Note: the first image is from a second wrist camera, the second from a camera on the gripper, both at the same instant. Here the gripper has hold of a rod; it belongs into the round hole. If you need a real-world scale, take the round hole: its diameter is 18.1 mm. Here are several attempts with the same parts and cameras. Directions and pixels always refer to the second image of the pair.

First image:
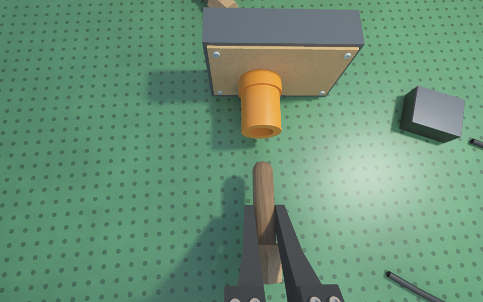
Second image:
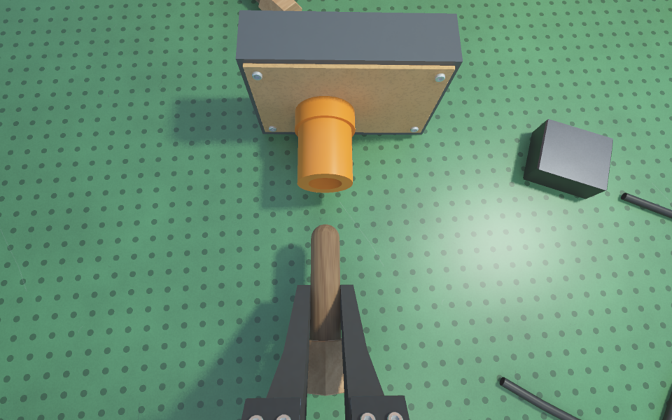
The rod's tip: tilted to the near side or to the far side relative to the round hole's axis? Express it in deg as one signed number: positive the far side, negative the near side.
0
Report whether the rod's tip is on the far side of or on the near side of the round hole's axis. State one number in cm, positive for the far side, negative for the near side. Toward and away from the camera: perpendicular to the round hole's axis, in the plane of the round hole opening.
0.00
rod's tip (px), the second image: (325, 224)
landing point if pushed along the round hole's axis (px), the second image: (325, 183)

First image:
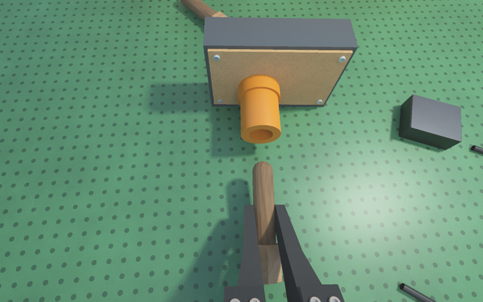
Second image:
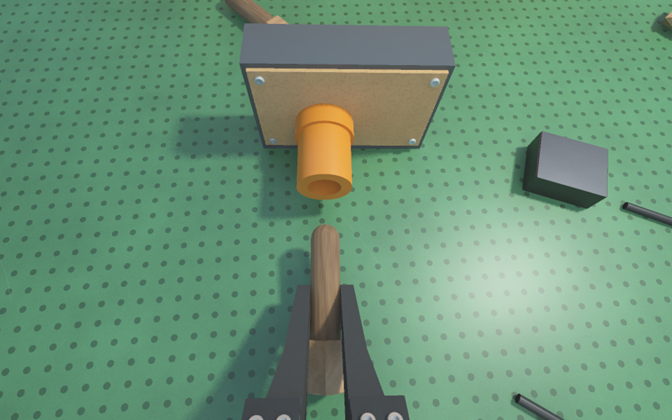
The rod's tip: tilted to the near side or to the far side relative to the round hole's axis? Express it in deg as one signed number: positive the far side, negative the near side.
-8
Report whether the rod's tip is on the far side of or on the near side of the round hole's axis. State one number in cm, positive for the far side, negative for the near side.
0.27
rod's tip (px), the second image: (325, 224)
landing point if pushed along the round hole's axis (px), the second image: (325, 190)

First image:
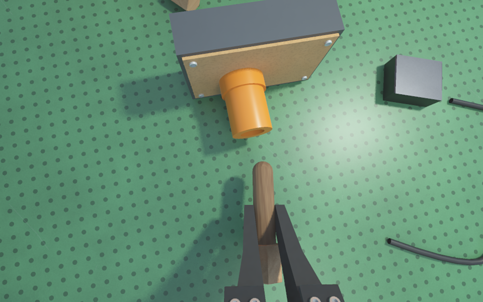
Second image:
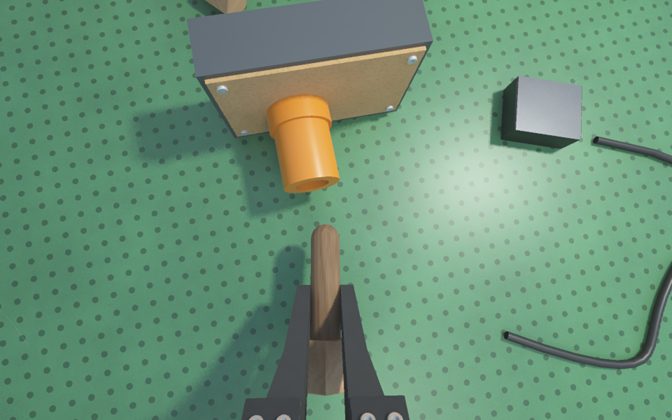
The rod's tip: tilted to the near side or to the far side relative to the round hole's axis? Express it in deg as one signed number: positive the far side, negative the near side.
7
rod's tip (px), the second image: (325, 224)
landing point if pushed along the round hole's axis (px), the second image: (317, 184)

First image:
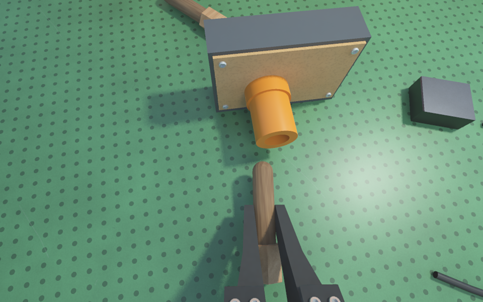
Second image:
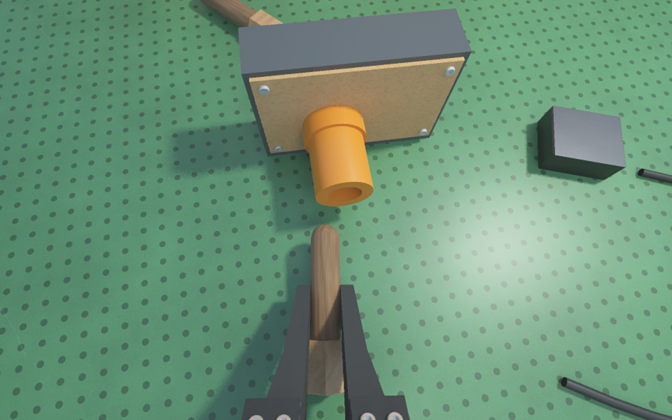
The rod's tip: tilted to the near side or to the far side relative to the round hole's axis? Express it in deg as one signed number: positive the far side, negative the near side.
-5
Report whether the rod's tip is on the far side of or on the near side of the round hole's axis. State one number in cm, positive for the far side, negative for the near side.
0.84
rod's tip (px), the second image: (325, 224)
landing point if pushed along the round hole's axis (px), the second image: (322, 204)

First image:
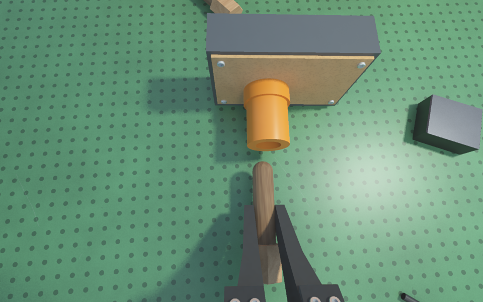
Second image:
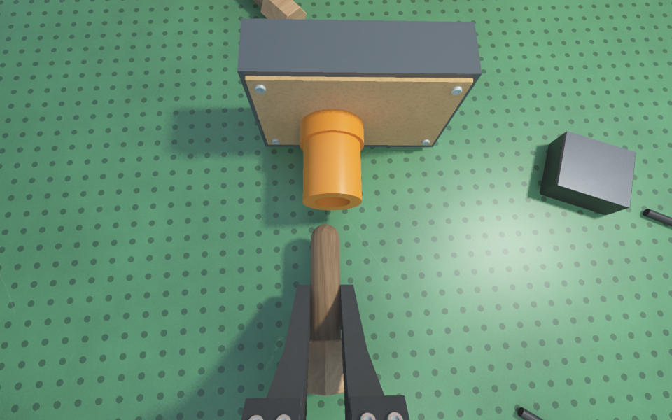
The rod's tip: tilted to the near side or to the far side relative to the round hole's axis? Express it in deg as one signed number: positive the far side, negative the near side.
0
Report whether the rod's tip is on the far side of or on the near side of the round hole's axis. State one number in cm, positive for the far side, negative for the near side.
0.82
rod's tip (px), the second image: (325, 224)
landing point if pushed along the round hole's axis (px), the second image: (325, 206)

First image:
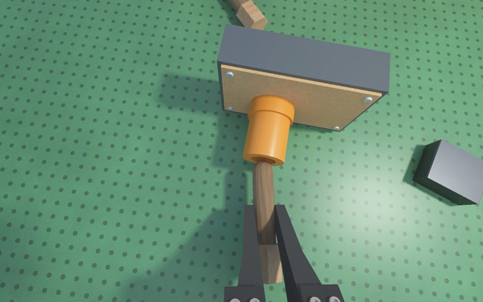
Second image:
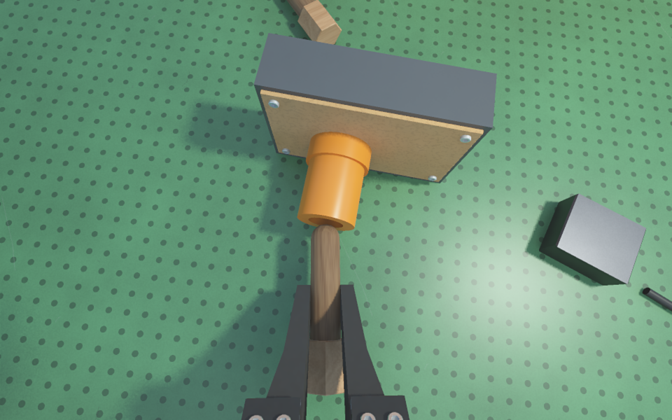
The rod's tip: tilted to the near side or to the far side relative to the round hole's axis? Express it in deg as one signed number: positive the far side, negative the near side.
1
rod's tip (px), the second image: (325, 224)
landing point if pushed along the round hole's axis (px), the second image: (325, 224)
